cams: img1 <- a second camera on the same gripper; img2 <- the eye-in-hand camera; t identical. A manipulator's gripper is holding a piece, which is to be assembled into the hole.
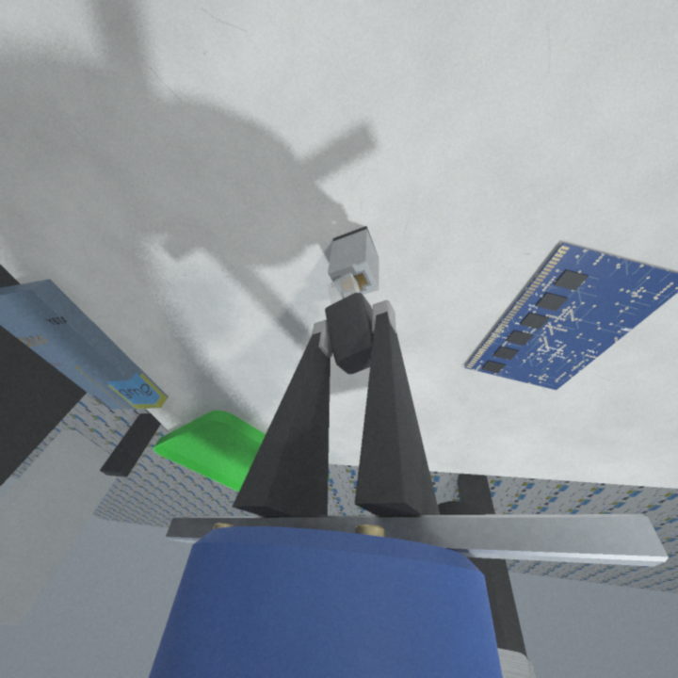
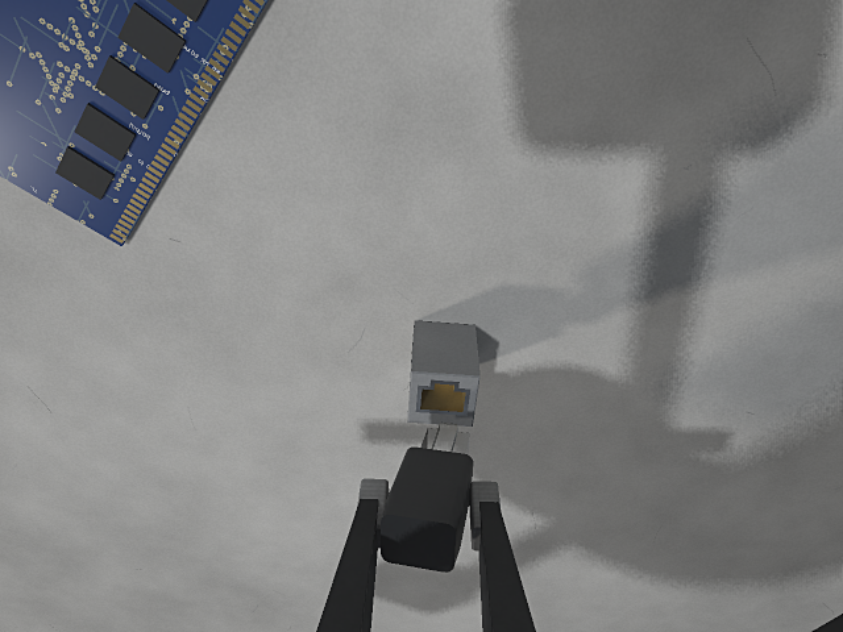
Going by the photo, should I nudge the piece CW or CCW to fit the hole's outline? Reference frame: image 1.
Nudge it 4° CW.
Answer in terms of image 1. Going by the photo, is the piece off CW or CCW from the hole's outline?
It's off 4° CCW.
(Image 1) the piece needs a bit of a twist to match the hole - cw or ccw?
cw
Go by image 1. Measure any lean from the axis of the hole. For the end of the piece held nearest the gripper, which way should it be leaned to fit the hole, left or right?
left
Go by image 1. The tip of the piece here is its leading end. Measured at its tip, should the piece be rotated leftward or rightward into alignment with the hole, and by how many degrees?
Rightward, 14°
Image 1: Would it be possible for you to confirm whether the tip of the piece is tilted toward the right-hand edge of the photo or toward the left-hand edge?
It is tilted toward the left-hand edge.
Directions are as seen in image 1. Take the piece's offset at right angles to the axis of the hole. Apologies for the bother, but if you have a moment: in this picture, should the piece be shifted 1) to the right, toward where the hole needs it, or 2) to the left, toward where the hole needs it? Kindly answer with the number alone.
1
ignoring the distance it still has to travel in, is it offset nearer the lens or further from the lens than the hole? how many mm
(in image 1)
nearer the lens, 5.4 mm
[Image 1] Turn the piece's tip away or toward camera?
away
